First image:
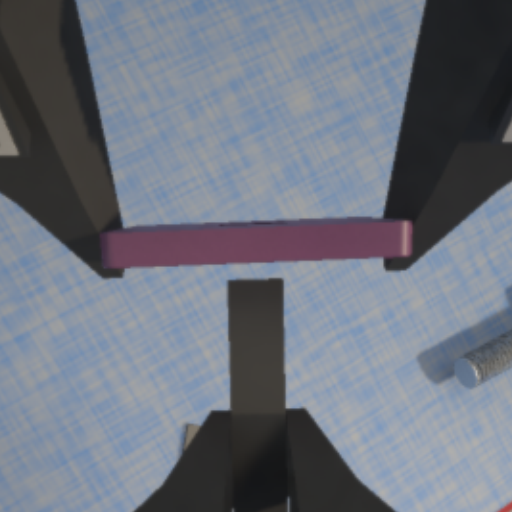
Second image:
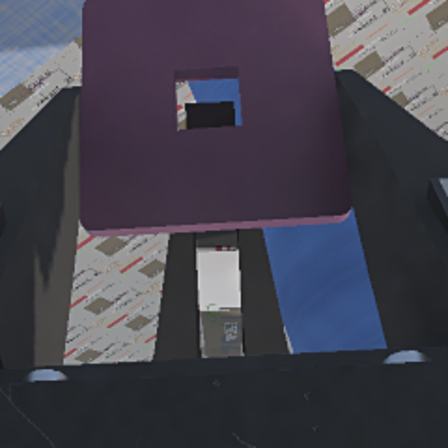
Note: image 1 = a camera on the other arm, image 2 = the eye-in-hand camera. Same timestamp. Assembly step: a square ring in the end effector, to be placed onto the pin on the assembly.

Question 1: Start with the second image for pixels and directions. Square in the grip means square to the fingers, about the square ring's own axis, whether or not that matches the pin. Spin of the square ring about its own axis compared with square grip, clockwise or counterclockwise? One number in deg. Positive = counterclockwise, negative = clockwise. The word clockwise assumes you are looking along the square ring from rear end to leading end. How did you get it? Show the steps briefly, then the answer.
Across its leading end, its midline runs from (86, 117) to (333, 100)
Square in the fingers, that would run from (86, 116) to (333, 100)
So it's rolled about 0°
Final answer: 0
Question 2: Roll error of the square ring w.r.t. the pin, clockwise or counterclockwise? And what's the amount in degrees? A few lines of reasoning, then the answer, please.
Across its leading end, its midline runs from (86, 117) to (333, 100)
Matched to the pin, that would run from (86, 114) to (333, 102)
So it's rolled about 1° counterclockwise
Final answer: counterclockwise, 1°
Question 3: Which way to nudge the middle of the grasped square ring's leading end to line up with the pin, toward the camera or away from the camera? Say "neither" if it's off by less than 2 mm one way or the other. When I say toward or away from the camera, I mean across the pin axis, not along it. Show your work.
The second image: leading end at (208, 108), pin at (210, 122)
The first image: leading end at (253, 253), pin at (255, 281)
Let g be the gap along the axis, d the offset away from the second image's camera, and s the offset to the right in the second image
s ≈ -0.1 mm
In the second image it looks 2.6 mm out along the axis: 0.56 g + 0.83 d = 2.6
In the first image it looks 4.8 mm out along the axis: 0.99 g - 0.1 d = 4.8
Solving: g = 4.8 mm, d = -0.1 mm
Final answer: neither
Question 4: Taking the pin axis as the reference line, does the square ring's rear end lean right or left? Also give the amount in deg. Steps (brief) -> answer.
Leading end at (208, 108)
10 mm back along its center line: (206, 85)
If it were straight, that would be at (206, 75)
The difference has a component of 0.8 px left
At about 5.82 px/mm, that's 0.8 / 5.82 = 0.1 mm
Its rear end leans asin(0.1 / 10) = 1° that way, so its leading end points right
Final answer: left, 1°
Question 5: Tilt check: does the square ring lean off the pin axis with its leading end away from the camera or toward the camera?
away
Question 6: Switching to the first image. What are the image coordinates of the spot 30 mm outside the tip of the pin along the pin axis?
(250, 102)
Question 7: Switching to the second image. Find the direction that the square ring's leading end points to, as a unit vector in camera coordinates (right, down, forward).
[0.07, 0.41, 0.91]
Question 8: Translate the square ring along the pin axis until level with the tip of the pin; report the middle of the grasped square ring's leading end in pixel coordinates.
(209, 123)
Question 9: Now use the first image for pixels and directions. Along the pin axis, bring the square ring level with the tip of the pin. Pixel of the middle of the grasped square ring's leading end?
(254, 281)
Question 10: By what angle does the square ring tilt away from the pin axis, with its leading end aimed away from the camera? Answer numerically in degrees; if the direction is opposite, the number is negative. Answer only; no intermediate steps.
+11
